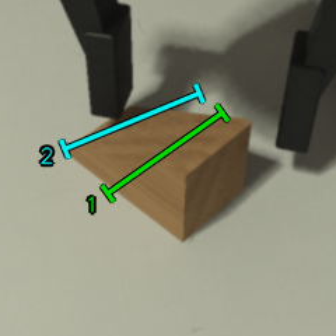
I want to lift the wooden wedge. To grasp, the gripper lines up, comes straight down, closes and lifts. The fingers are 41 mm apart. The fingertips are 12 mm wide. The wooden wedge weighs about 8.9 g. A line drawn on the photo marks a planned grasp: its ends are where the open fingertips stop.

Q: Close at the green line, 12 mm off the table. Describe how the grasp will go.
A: It's held firmly, and lifts cleanly.
